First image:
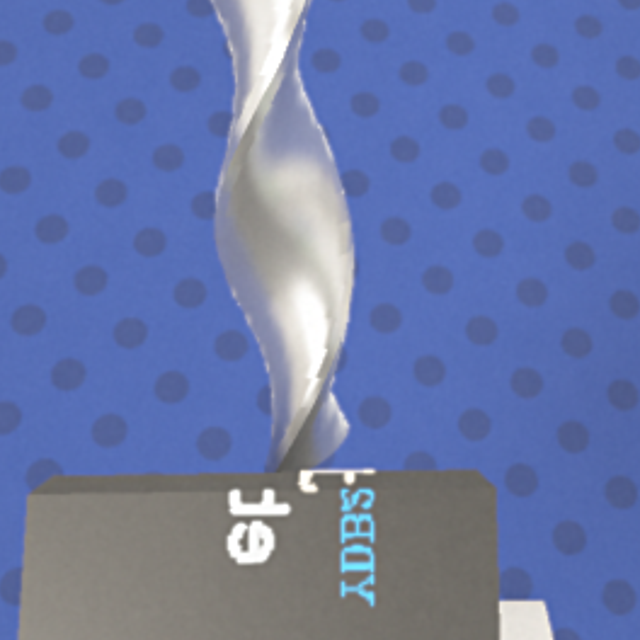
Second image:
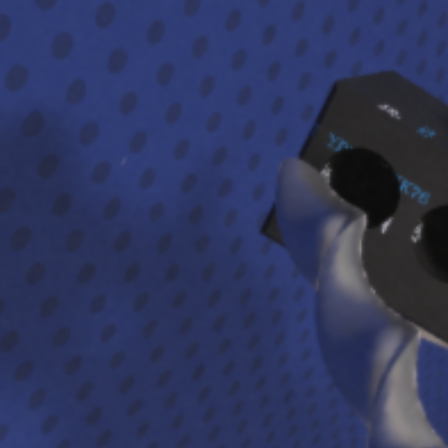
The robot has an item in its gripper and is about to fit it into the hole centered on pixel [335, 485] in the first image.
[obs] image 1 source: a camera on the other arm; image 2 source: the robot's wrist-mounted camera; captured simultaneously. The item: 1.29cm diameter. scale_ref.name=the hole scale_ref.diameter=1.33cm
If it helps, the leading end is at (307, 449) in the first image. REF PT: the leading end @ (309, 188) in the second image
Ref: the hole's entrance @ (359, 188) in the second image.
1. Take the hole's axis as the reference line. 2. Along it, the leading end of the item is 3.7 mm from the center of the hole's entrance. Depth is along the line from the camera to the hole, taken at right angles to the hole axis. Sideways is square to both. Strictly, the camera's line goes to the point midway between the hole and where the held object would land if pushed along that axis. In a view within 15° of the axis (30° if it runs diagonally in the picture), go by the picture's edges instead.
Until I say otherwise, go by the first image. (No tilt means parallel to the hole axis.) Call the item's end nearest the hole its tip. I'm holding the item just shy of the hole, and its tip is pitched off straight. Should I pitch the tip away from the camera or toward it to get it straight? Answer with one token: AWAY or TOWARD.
TOWARD
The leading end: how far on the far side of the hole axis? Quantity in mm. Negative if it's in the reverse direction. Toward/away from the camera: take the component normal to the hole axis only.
6.3
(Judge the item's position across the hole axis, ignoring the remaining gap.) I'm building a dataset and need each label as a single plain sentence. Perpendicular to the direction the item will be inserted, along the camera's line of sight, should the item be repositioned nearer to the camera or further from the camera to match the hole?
It should be repositioned nearer to the camera.
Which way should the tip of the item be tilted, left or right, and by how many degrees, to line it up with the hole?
Left, 6 degrees
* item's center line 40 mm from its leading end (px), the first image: (264, 56)
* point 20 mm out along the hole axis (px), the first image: (336, 278)
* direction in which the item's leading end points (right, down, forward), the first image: [0.06, 0.94, 0.32]
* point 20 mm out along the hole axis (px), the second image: (319, 208)
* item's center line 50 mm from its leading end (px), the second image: (380, 366)
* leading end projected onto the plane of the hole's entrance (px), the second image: (317, 185)
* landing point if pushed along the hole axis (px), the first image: (306, 486)
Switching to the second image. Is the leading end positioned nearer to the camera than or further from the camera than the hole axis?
further
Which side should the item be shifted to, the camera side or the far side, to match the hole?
The camera side, 6.1 mm.
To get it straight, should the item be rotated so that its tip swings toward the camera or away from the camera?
Toward the camera
